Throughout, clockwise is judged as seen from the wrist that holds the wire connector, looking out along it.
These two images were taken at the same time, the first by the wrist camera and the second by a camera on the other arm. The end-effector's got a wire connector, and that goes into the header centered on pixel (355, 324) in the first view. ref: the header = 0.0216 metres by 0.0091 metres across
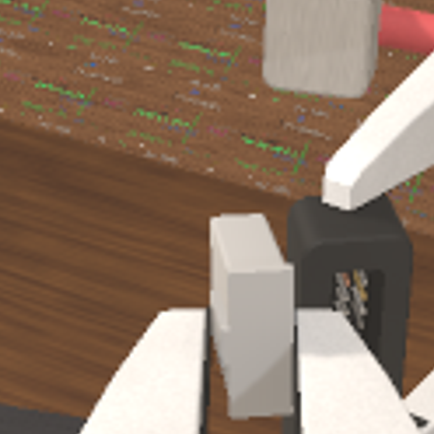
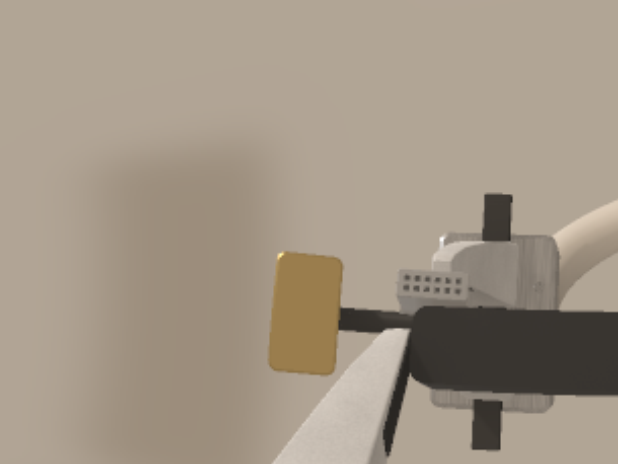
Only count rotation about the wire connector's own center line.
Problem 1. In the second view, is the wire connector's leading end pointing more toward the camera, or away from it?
toward
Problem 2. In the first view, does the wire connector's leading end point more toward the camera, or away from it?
away
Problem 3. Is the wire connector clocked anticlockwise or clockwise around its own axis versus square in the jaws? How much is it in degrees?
anticlockwise, 0.6 deg
